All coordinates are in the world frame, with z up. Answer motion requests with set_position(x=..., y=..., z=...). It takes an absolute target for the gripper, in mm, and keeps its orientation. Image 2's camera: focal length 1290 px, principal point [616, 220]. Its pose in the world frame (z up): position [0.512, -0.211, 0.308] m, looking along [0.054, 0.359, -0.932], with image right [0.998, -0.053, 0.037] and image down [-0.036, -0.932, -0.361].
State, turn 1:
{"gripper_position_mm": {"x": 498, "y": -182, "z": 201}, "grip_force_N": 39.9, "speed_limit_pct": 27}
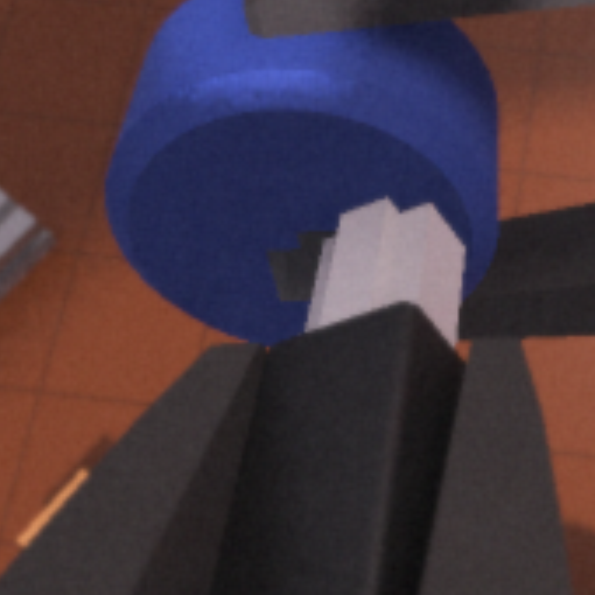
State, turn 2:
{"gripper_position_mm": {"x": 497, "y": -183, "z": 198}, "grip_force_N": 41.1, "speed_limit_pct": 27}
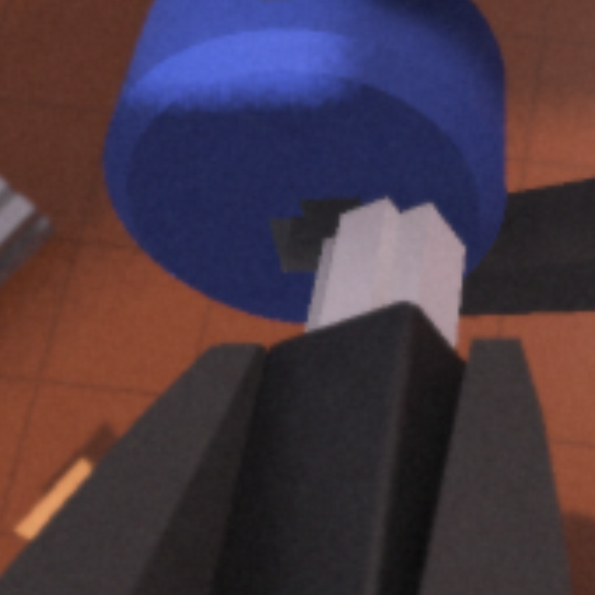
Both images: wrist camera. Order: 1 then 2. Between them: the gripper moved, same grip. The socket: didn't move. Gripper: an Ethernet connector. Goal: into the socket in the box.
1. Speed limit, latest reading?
27%
